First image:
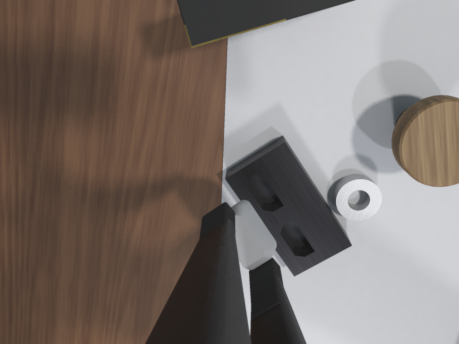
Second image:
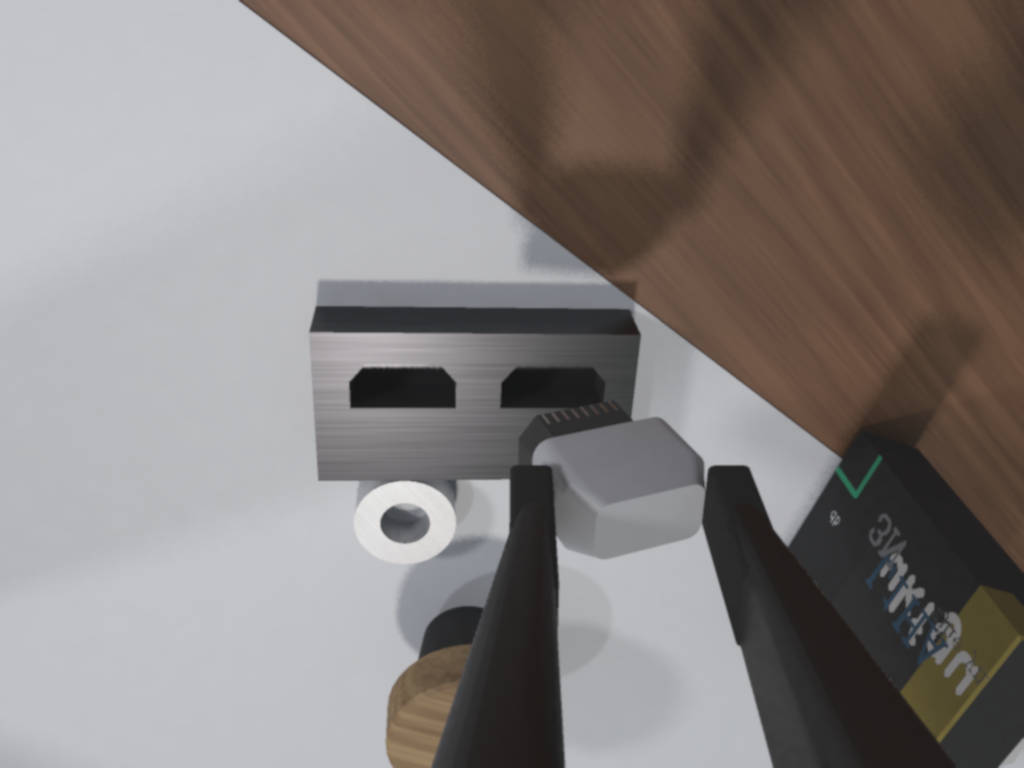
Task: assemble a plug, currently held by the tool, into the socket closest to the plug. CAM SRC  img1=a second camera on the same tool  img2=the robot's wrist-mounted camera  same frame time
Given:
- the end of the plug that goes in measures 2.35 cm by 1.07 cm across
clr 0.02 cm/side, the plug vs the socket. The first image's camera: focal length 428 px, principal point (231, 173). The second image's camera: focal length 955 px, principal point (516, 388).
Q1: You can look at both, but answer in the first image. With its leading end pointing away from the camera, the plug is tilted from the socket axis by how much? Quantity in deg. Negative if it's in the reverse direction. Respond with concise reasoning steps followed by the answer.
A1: Leading end at (253, 225)
30 mm back along its center line: (242, 239)
If it were straight, that would be at (253, 256)
The difference has a component of 15.4 px towards the camera
At about 2.12 px/mm, that's 15.4 / 2.12 = 7.3 mm
Its back end leans asin(7.3 / 30) = 14° that way, so its leading end points away from the camera
Answer: 14
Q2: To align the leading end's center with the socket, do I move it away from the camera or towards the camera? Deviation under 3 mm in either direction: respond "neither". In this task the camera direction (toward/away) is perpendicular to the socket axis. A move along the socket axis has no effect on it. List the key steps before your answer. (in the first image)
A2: The first image: leading end at (253, 225), socket at (263, 193)
The second image: leading end at (574, 430), socket at (553, 387)
Let g be the gap along the axis, d the offset away from the first image's camera, and s the offset to the right in the first image
s ≈ -6.2 mm
In the first image it looks 14.9 mm out along the axis: 0.37 g + 0.93 d + 0.03 s = 14.9
In the second image it looks 9.3 mm out along the axis: 0.49 g - 0.63 d + 0.6 s = 9.3
Solving: g = 31.4 mm, d = 3.7 mm
Answer: Towards
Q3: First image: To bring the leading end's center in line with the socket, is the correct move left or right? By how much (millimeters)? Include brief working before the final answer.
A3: Leading end at (253, 225), socket at (263, 193)
Gap along the axis ≈ 31.4 mm
Pushed straight in, it lands at (253, 200)
Its miss has a component of 11.1 px left
Scale that way ≈ 1.81 px/mm
Offset = 11.1 / 1.81 = 6.1 mm
Answer: 6.1 mm right
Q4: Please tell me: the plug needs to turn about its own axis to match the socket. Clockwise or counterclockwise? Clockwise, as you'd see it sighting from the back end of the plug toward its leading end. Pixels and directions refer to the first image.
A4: Clockwise
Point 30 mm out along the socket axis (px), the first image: (265, 216)
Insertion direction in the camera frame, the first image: [0.05, -0.33, 0.94]
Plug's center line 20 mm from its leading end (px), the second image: (619, 485)
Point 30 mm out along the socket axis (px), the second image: (570, 457)
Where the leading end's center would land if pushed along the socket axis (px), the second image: (555, 358)
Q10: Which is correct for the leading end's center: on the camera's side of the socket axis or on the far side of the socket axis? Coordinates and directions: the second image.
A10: Camera's side
